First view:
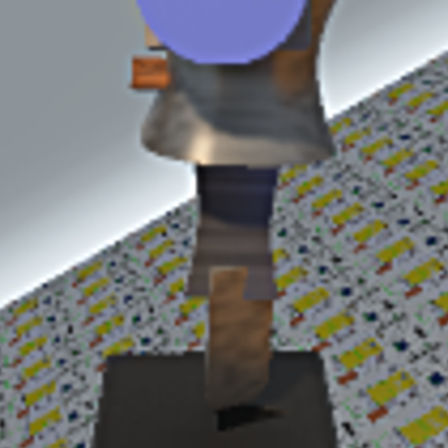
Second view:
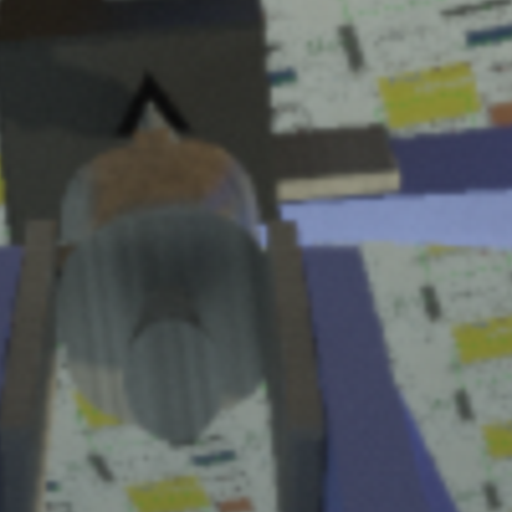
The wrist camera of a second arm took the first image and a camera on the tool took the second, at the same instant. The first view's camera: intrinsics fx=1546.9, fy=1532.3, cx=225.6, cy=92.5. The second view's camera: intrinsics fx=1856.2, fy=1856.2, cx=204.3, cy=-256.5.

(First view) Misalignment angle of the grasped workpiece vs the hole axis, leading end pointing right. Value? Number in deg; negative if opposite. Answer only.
-3
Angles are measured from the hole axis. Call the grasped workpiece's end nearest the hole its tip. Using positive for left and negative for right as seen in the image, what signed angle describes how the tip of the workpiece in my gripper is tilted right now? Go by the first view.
3°
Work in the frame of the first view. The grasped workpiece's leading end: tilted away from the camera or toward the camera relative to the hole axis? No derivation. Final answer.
Away
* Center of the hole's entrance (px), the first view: (240, 413)
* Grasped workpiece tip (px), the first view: (224, 400)
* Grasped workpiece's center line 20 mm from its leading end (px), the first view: (235, 191)
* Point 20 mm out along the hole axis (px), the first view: (240, 202)
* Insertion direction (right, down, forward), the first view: [0.00, 0.98, 0.22]
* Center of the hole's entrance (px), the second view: (151, 113)
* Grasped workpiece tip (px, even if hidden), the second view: (153, 132)
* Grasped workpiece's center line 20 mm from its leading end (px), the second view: (160, 213)
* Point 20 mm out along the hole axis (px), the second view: (150, 203)
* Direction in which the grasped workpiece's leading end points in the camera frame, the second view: [-0.06, -0.15, 0.99]
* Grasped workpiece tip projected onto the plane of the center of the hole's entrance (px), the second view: (153, 126)
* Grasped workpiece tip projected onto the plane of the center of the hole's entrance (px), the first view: (225, 413)
